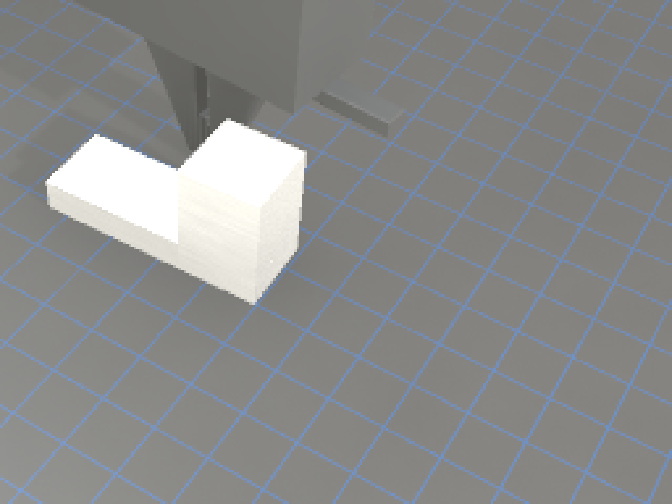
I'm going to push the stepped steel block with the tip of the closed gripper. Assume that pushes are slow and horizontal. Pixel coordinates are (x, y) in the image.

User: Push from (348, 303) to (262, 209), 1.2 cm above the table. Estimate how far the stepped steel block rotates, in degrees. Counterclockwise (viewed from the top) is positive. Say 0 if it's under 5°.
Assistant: 22
